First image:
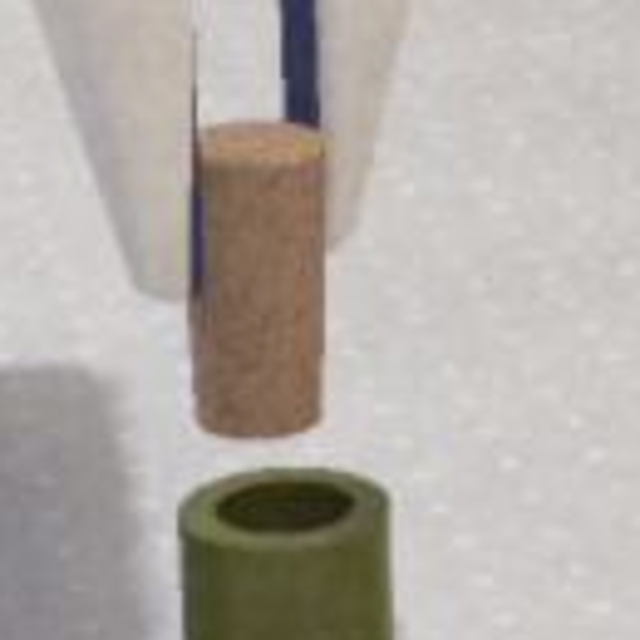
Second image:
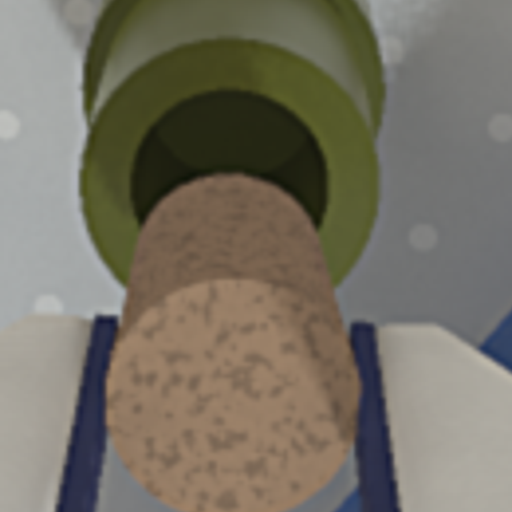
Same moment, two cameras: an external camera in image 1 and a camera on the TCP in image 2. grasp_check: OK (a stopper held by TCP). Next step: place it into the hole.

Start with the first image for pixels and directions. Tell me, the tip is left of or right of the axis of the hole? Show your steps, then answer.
Tip at (259, 415), hole at (284, 506)
Gap along the axis ≈ 10.1 mm
Pushed straight in, it lands at (262, 499)
Its miss has a component of 21.5 px left
Scale that way ≈ 9.02 px/mm
Offset = 21.5 / 9.02 = 2.4 mm
Final answer: Left
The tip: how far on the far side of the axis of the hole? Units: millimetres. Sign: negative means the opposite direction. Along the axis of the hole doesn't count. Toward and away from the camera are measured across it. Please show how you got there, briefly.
The first image: tip at (259, 415), hole at (284, 506)
The second image: tip at (228, 267), hole at (229, 187)
Let g be the gap along the axis, d the offset away from the first image's camera, and s the offset to the right in the first image
s ≈ -2.4 mm
In the first image it looks 10.3 mm out along the axis: 0.92 g + 0.39 d = 10.3
In the second image it looks 0.2 mm across the axis (right is positive): -0.65 d - 0.76 s = 0.2
Solving: g = 10.1 mm, d = 2.5 mm
Final answer: 2.5
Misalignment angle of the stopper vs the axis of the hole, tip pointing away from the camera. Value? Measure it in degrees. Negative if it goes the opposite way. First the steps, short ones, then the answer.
If it were straight, the stopper would be seen about 69° from end-on
It's seen about 67° from end-on
Its tail end leans 69 - 67 = 2° towards the camera, so its tip points away from the camera
Final answer: 2
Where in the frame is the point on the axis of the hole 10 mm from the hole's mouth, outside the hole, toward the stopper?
(281, 423)
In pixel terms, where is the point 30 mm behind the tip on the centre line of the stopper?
(251, 161)
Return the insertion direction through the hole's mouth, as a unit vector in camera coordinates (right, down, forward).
[-0.01, 0.95, 0.31]
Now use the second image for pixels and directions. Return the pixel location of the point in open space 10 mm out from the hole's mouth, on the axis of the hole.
(228, 222)
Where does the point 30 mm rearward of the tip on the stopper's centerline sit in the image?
(232, 392)
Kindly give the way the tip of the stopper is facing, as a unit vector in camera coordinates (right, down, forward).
[-0.03, -0.32, 0.95]
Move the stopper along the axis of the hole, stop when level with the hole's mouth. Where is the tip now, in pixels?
(230, 230)
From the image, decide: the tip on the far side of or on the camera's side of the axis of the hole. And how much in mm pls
Far side, 3.5 mm
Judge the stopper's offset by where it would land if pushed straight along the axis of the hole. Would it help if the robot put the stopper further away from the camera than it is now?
No
